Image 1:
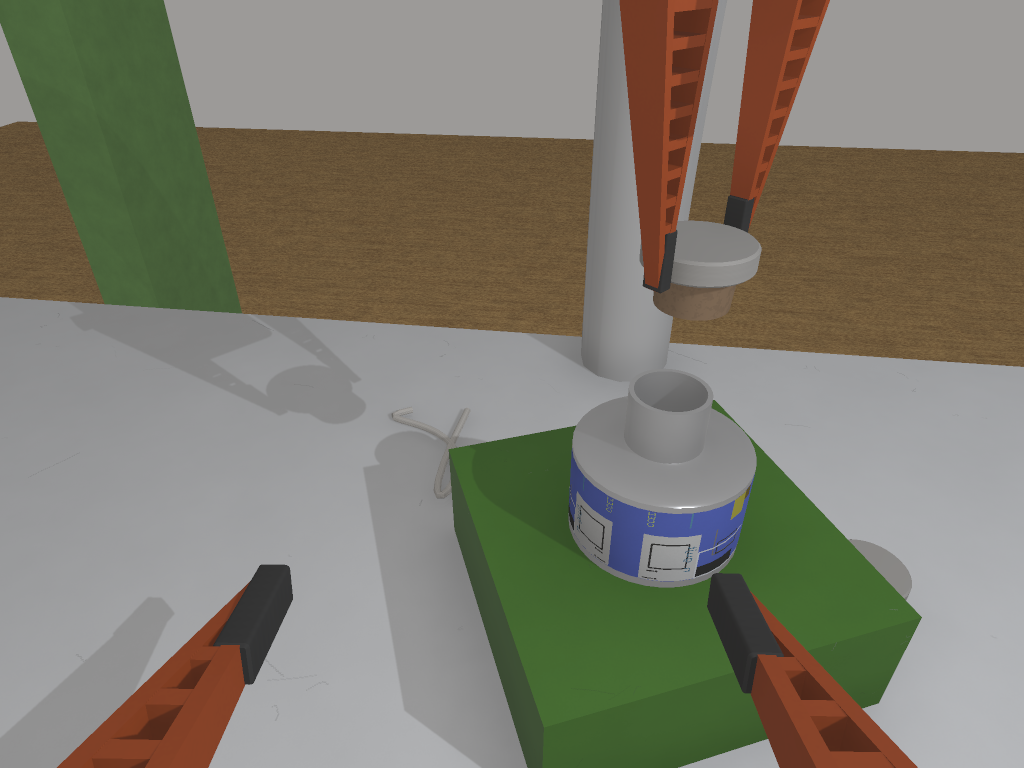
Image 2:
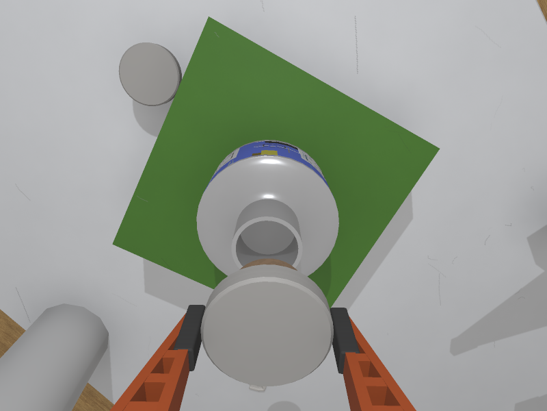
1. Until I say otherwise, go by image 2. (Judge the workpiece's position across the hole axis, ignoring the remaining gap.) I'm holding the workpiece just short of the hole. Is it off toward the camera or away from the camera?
It's off toward the camera.
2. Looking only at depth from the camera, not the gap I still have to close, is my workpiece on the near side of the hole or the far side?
It's on the near side.
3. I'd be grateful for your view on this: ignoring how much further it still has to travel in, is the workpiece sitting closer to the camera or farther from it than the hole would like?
closer
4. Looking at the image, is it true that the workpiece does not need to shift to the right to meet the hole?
Yes
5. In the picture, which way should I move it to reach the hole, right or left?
left
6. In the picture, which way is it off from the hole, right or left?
right
